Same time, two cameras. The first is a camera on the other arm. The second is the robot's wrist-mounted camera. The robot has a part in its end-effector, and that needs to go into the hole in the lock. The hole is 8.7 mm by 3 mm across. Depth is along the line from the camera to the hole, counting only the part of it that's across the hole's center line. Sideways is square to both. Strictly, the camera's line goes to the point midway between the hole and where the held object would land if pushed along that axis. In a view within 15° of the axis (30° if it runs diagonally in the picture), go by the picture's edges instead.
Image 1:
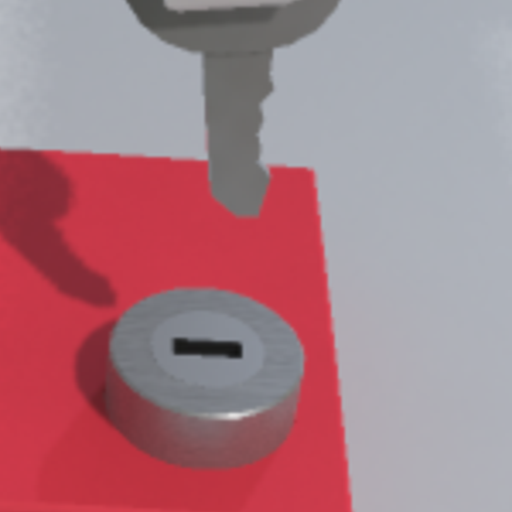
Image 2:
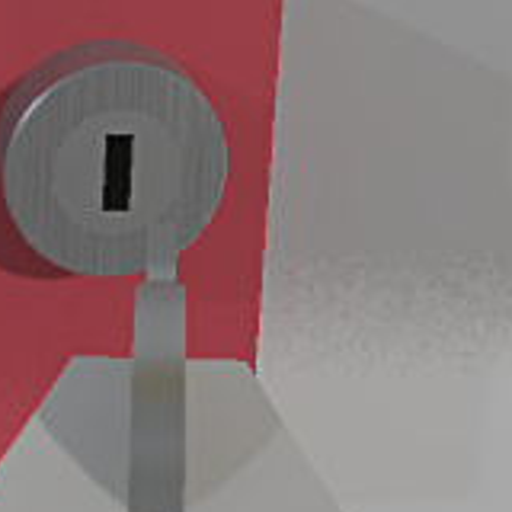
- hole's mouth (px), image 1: (207, 348)
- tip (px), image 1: (246, 212)
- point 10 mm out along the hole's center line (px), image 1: (216, 286)
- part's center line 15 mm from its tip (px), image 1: (241, 92)
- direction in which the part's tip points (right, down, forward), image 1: [0.10, 0.78, 0.62]
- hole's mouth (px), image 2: (117, 172)
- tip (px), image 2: (162, 233)
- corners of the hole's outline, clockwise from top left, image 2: (105, 134), (133, 133), (129, 210), (101, 211)
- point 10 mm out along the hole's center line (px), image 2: (135, 208)
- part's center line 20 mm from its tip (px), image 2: (159, 365)
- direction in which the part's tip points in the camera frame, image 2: [0.01, -0.32, 0.95]
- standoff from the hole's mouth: 21.7 mm
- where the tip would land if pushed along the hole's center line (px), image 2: (120, 151)
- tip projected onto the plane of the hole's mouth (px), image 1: (226, 350)
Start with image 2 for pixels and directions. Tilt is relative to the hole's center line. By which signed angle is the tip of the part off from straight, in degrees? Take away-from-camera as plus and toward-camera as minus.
-1.7°
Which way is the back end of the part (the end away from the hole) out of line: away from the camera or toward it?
Away from the camera
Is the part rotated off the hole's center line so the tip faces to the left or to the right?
right
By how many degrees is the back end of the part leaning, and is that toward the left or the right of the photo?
14.6°, toward the left.
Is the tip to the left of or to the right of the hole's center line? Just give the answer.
right
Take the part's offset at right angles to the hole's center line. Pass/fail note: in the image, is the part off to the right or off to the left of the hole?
Off to the right
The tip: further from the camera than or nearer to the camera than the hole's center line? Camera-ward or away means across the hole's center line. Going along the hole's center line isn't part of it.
nearer
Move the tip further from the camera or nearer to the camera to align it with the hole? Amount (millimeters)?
2.0 mm further
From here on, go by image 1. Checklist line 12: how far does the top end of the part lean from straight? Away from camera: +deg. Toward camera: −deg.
11.1°
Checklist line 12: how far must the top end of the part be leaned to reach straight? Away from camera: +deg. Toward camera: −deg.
-11.1°
